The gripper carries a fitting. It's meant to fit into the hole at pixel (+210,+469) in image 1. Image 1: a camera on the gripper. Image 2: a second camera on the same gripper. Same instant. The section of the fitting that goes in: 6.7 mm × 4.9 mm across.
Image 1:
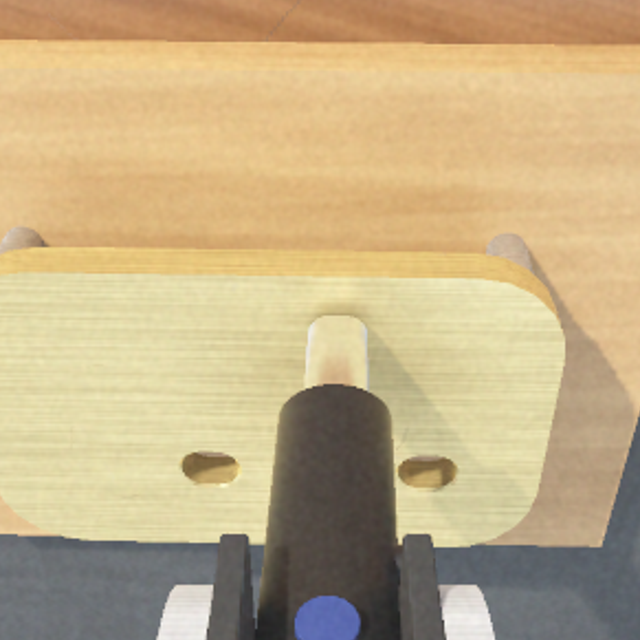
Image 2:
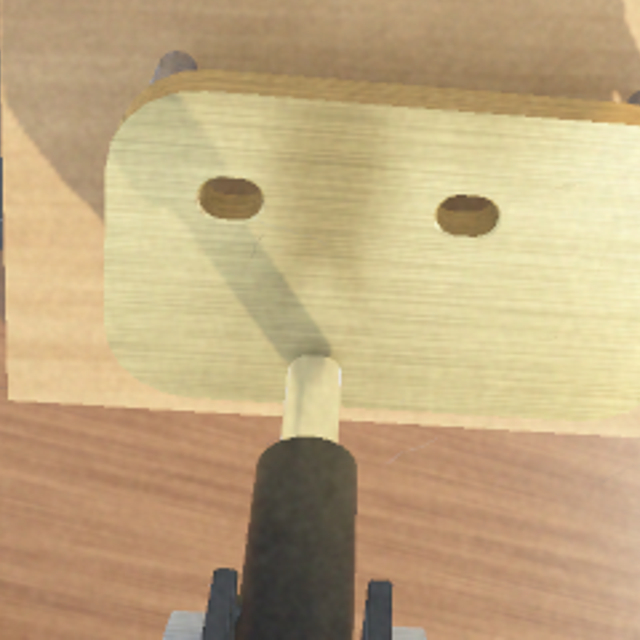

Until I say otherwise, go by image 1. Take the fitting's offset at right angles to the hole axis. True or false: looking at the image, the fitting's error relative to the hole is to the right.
True

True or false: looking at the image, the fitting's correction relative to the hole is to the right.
False

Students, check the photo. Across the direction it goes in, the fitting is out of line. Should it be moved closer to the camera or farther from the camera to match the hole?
Farther
